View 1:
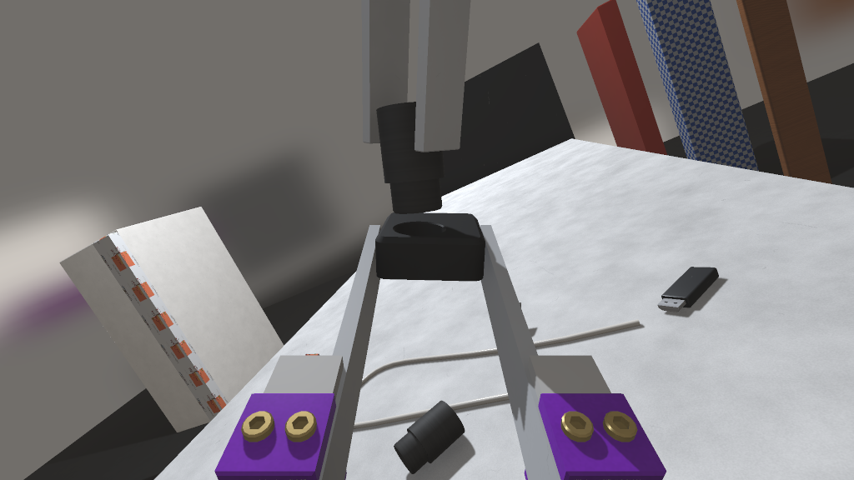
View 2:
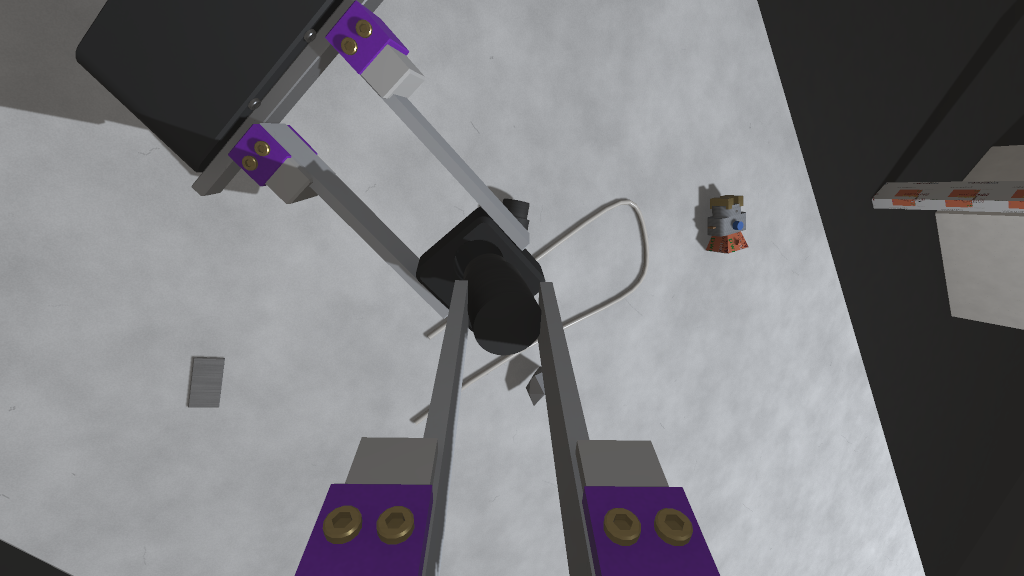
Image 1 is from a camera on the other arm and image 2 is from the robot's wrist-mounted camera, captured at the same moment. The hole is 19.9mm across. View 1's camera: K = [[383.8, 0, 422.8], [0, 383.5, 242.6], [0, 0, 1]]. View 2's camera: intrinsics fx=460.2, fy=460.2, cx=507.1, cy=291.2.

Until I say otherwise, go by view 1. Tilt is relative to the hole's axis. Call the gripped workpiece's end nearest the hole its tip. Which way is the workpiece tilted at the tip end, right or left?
Right

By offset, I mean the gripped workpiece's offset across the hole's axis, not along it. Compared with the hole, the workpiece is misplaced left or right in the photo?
Left

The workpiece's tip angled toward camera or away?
toward

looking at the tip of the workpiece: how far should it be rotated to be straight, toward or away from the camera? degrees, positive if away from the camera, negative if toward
+6.5°

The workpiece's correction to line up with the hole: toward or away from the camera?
Toward
